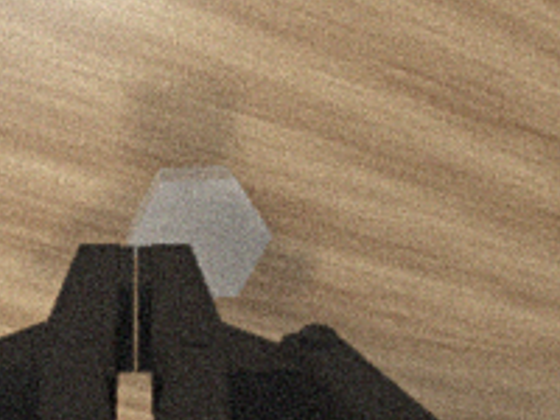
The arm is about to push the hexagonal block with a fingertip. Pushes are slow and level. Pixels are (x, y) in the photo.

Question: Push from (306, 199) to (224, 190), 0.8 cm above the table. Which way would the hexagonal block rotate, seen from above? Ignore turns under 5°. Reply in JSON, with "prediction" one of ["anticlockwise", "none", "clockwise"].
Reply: {"prediction": "anticlockwise"}

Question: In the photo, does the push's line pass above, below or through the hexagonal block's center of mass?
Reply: Above it

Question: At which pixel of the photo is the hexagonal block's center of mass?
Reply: (197, 232)

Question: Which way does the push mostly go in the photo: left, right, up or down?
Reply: left
